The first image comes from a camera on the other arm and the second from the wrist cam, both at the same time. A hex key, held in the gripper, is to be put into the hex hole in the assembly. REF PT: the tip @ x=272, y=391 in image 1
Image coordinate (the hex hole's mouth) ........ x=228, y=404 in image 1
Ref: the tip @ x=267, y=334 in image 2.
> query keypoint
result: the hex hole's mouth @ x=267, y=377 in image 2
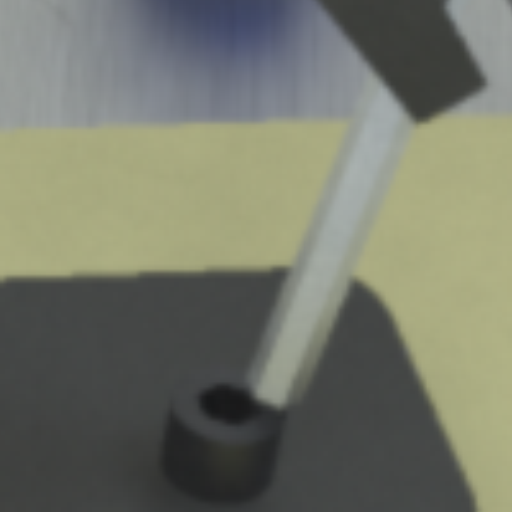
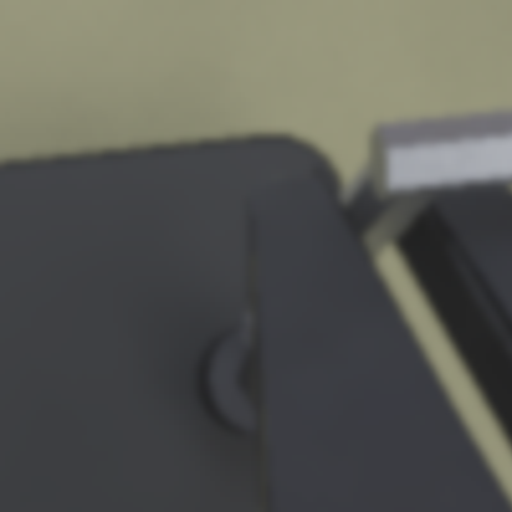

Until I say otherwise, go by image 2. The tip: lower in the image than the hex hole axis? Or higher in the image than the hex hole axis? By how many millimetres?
4 mm higher

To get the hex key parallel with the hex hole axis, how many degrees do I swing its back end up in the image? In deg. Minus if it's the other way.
-10

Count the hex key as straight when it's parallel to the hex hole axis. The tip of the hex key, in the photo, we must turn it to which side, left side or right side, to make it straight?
left

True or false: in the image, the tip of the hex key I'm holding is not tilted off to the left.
True

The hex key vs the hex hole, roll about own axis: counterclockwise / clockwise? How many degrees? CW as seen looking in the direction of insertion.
0°

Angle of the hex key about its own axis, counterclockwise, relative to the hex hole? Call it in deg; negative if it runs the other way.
0
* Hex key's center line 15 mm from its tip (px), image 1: x=329, y=252
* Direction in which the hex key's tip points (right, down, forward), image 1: [-0.24, 0.82, 0.52]
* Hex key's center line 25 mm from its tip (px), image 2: x=330, y=260
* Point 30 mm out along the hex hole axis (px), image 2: x=357, y=366
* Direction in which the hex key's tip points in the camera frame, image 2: [-0.03, 0.23, 0.97]
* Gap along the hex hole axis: 1 mm
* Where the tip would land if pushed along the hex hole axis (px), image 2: x=264, y=335
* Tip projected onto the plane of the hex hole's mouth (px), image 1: x=270, y=404

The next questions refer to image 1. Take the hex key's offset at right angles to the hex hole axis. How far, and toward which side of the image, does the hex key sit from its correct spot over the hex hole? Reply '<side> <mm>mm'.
right 3mm

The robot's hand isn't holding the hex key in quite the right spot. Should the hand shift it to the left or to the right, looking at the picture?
It should shift it to the left.
